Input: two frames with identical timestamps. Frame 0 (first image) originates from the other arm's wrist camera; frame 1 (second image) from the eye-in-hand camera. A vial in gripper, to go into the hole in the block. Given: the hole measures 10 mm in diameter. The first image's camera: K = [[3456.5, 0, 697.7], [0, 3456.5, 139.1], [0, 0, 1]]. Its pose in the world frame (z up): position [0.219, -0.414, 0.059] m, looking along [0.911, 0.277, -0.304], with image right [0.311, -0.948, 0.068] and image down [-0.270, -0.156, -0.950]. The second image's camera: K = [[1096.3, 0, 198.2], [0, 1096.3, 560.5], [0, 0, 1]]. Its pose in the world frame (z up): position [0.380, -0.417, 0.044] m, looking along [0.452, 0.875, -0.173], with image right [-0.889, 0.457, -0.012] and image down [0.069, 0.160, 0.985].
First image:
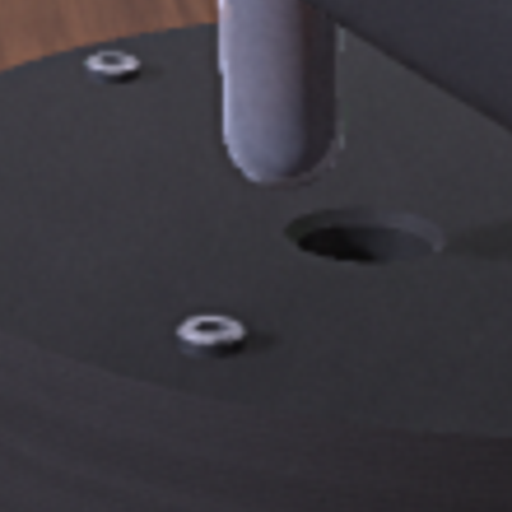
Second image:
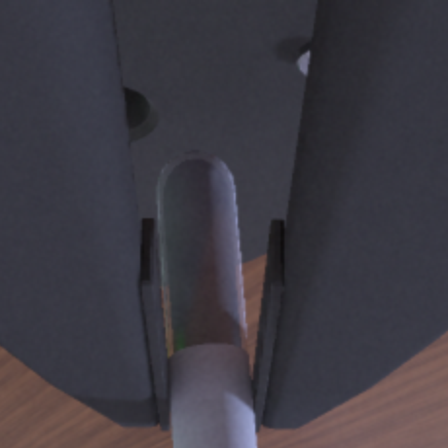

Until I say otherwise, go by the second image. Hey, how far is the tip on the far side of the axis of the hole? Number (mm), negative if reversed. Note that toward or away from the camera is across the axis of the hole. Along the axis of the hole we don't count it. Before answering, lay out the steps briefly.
The second image: tip at (193, 156), hole at (105, 115)
The first image: tip at (286, 183), hole at (365, 234)
Let g be the gap along the axis, d the offset away from the second image's camera, and s the offset to the right in the second image
s ≈ 9.8 mm
In the second image it looks 3.6 mm out along the axis: 0.85 g + 0.53 d - 0.02 s = 3.6
In the first image it looks -5.7 mm across the axis (right is positive): -0.6 d - 0.8 s = -5.7
Solving: g = 6.7 mm, d = -3.6 mm
Final answer: -3.6
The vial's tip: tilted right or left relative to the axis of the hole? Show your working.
Tip at (193, 156)
30 mm back along its center line: (213, 421)
If it were straight, that would be at (189, 422)
The difference has a component of 23.4 px right
At about 9.62 px/mm, that's 23.4 / 9.62 = 2.4 mm
Its back end leans asin(2.4 / 30) = 5° that way, so its tip points left
Final answer: left
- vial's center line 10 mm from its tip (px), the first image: (283, 50)
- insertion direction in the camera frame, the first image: [-0.07, 0.95, 0.30]
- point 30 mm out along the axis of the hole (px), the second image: (98, 370)
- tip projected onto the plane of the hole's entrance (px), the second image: (193, 101)
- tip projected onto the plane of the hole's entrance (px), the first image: (283, 272)
